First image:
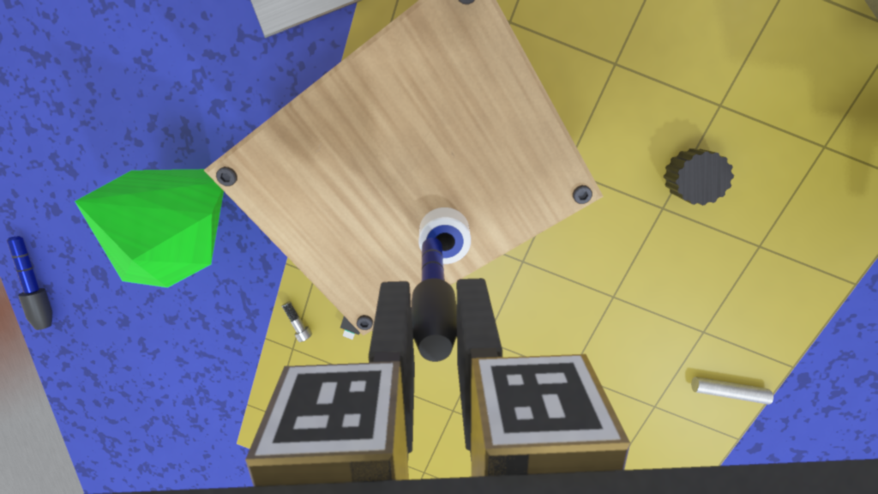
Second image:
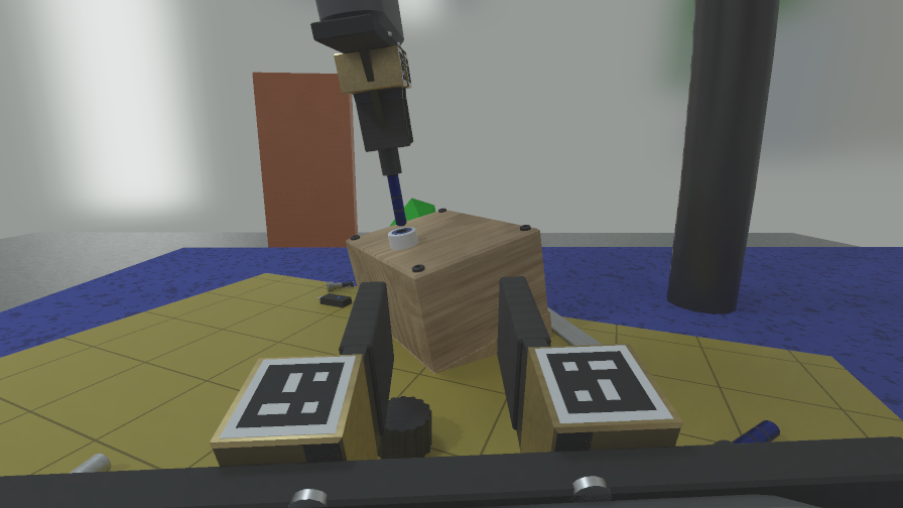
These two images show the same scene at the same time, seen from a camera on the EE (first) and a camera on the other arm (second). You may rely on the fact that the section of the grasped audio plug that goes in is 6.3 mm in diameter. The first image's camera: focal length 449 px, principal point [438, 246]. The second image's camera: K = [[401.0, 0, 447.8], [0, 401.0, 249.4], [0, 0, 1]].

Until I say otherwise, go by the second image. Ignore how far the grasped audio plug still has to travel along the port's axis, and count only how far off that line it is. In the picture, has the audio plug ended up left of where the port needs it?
No
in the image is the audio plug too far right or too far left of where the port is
too far right
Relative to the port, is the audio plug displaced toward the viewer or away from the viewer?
Away from the viewer
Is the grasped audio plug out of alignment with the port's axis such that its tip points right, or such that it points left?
Left
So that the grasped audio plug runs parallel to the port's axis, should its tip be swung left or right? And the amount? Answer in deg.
1.6 degrees right
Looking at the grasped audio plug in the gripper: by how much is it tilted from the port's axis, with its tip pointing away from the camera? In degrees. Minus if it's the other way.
1.5
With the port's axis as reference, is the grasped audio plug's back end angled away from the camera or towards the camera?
Towards
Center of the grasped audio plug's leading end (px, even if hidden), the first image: [431, 245]
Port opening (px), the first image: [444, 241]
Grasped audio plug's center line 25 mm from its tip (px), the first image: [433, 286]
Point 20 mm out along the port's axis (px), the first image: [446, 274]
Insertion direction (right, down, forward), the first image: [-0.01, -0.46, 0.89]
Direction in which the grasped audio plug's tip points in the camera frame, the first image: [-0.03, -0.43, 0.90]
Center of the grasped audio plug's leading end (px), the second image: [401, 225]
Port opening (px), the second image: [401, 231]
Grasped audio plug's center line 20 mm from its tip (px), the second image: [395, 191]
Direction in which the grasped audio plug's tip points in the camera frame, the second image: [0.13, 0.93, 0.34]
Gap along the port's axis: 2 mm
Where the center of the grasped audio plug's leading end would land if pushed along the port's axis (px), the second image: [402, 229]
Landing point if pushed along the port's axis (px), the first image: [431, 242]
